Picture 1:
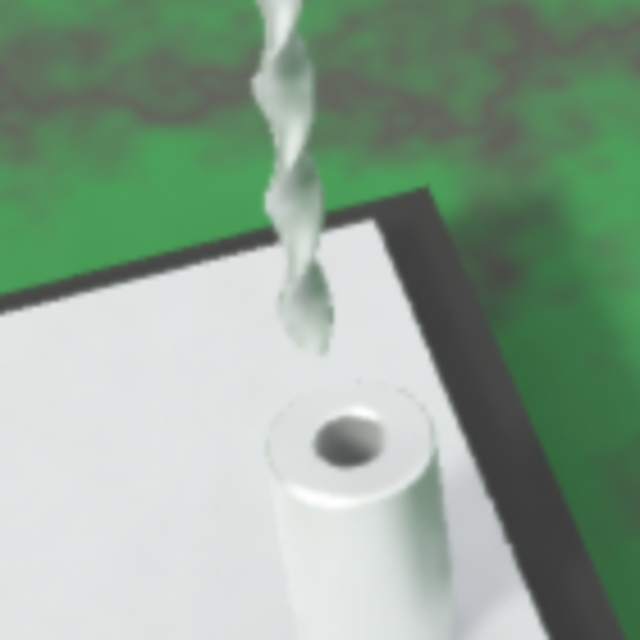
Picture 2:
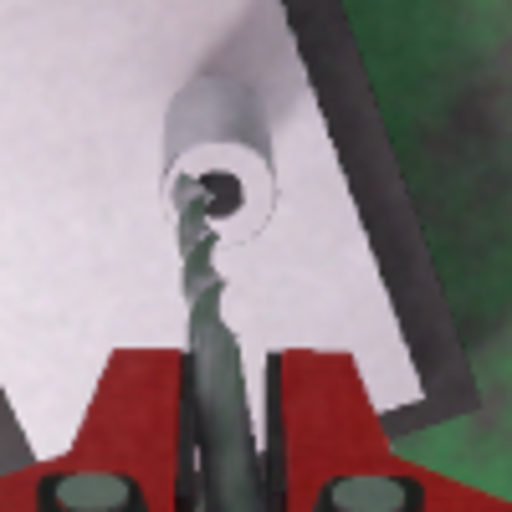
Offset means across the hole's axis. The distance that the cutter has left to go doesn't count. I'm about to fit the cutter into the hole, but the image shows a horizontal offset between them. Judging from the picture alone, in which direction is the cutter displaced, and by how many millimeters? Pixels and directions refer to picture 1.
Left, 2.1 mm.
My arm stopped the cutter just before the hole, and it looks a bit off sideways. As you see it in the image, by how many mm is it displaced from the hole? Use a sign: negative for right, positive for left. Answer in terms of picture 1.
+2.1 mm
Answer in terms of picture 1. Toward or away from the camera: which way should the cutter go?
Toward the camera
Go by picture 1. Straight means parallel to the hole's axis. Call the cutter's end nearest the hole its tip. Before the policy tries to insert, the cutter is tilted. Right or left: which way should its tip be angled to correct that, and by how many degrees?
Right, 3 degrees
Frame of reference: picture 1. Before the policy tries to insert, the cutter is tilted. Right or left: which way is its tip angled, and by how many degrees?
Left, 3 degrees
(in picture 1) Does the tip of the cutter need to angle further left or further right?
Further right
